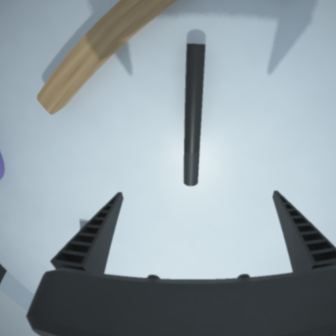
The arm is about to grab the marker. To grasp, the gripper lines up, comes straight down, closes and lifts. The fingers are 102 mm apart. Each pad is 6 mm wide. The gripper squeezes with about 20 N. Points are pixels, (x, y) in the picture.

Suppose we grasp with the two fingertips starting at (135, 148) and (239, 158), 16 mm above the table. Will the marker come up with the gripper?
No.
